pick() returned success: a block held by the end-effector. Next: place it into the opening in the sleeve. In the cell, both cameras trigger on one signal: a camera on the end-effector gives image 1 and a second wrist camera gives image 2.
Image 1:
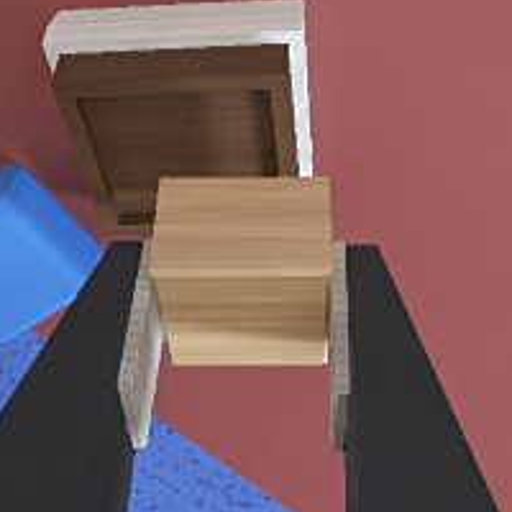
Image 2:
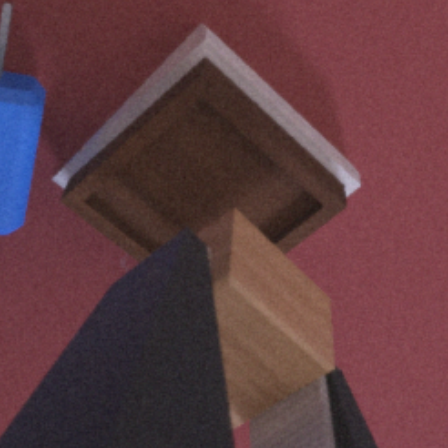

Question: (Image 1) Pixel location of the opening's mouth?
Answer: [187, 163]

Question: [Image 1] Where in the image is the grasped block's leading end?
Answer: [247, 227]

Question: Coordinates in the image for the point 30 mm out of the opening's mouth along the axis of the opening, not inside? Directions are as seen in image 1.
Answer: [171, 288]

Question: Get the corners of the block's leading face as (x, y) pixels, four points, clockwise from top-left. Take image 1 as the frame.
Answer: [166, 178], [323, 176], [319, 270], [181, 271]

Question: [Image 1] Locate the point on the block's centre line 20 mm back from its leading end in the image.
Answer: [245, 317]

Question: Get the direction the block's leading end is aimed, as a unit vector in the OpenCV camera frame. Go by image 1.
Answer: [0.00, -0.78, 0.63]

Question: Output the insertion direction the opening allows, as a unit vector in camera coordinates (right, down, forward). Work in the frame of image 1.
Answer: [0.02, -0.76, 0.65]

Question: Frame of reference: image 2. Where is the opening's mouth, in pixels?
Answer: [204, 204]

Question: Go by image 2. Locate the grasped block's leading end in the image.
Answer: [228, 288]

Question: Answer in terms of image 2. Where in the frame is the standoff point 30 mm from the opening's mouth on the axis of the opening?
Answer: [191, 296]

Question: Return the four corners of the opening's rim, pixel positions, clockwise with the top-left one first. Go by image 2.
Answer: [83, 201], [202, 96], [324, 206], [206, 298]

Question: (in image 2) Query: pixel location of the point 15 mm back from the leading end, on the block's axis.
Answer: [224, 340]

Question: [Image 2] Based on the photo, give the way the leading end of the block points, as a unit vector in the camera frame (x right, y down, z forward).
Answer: [-0.03, -0.52, 0.85]

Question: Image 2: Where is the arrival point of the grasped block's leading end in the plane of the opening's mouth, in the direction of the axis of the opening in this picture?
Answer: [231, 249]

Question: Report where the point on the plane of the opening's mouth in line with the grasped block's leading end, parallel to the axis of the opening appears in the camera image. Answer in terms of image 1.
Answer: [250, 175]

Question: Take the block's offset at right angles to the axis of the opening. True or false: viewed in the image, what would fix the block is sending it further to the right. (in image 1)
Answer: False

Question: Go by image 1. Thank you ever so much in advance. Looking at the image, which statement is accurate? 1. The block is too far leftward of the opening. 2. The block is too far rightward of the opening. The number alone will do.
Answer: 2

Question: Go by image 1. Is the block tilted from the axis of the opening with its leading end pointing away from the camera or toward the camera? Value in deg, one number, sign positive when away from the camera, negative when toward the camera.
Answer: -0.8

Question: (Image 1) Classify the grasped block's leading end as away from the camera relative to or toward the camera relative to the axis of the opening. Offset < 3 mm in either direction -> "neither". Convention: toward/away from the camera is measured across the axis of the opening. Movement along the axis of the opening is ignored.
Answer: neither

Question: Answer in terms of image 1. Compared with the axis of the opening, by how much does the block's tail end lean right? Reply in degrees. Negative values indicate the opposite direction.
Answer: 1.4

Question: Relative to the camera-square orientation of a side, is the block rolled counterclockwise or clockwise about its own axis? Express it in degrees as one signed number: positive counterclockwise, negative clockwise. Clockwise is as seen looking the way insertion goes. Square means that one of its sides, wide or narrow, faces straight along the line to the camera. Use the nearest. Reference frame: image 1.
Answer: 3.4

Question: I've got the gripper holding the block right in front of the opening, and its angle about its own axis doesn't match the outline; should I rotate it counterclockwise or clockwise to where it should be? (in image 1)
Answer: Rotate it 3.8° counterclockwise.

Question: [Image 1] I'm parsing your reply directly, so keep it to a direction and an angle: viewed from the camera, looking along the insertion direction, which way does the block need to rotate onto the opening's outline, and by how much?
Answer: counterclockwise 3.8°
